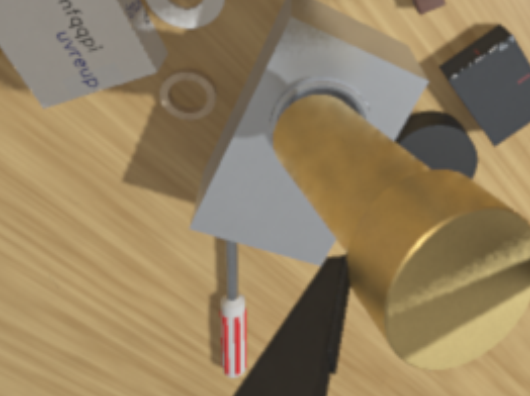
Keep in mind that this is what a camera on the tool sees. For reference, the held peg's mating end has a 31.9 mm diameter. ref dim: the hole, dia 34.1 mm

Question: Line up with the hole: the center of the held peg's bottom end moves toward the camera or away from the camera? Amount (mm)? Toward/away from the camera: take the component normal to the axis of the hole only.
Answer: 12.1 mm away
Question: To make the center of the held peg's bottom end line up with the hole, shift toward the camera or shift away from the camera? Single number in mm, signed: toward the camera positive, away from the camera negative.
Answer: -12.1
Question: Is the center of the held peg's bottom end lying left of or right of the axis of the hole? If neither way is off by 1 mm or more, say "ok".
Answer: Left
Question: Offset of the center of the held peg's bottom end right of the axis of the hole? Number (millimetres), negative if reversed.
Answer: -2.6
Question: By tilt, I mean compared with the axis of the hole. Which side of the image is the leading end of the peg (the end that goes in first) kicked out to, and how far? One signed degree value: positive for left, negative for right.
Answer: 16°
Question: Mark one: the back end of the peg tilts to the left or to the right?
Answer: right
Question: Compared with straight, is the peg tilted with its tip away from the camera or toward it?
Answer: It's tilted with its tip away from the camera.
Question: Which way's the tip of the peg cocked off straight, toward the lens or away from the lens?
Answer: Away
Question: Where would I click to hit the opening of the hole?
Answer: (322,127)
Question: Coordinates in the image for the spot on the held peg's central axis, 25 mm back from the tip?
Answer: (340,161)
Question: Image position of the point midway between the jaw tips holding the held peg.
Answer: (444,263)
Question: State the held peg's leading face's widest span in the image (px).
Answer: 88
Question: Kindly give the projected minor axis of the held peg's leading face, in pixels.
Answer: 78
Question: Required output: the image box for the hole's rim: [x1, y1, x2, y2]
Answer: [280, 90, 362, 162]
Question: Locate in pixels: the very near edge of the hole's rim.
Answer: (318,90)
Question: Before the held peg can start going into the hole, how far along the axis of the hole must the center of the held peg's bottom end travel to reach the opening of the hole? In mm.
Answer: 31.0 mm
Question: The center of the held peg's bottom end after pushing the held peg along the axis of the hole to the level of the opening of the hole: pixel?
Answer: (313,102)
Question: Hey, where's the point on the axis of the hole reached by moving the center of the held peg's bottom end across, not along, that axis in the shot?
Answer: (326,164)
